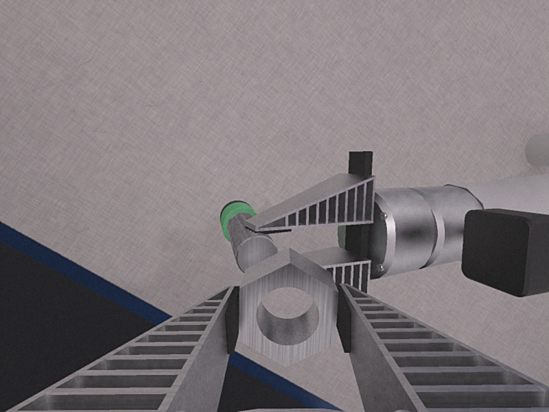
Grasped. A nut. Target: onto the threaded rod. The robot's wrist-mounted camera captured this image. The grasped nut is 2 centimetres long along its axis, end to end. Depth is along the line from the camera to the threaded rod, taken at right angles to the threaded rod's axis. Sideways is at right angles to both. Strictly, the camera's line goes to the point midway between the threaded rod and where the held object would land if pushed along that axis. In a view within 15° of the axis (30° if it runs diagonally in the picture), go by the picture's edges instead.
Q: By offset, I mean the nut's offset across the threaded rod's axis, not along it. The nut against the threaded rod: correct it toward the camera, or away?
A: toward the camera
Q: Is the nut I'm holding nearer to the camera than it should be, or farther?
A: It's farther than it should be.
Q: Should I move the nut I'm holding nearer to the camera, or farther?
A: I should move it nearer.
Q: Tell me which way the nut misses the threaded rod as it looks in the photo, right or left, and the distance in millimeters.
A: Right, 3.8 millimeters
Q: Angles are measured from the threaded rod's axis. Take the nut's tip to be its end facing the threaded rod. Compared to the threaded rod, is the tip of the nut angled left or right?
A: Right.
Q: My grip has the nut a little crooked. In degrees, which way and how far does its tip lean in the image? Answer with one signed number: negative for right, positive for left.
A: -13°
